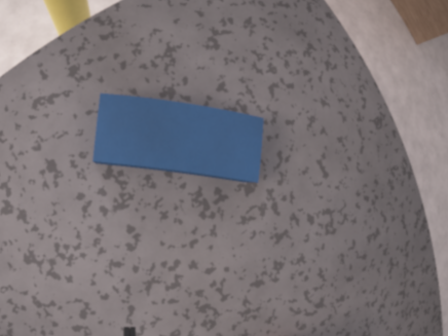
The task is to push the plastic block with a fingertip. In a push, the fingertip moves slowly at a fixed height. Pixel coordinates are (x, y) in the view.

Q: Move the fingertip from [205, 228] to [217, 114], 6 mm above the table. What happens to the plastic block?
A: It slides, and turns counterclockwise by about 40° (seen from above).
